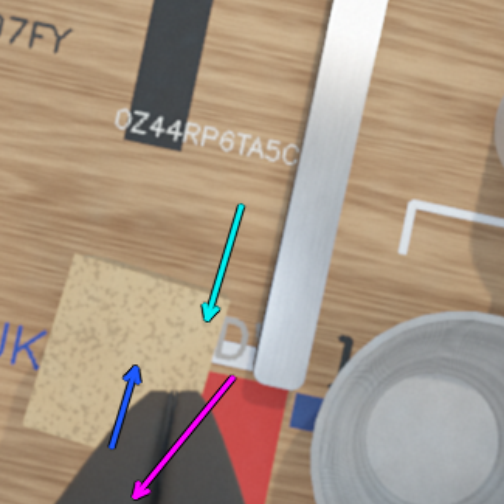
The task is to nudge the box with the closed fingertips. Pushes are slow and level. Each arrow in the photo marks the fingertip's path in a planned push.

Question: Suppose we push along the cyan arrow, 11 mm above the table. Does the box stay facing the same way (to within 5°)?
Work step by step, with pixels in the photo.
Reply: The push goes from (241, 206) to (207, 318).
In the photo, it goes mostly down.
The center of mass is at (137, 350). Projected to the push's height, it's at (144, 343).
The push's line passes right of the center of mass.
Pushing down, right of the center of mass, turns it clockwise.
Answer: No.
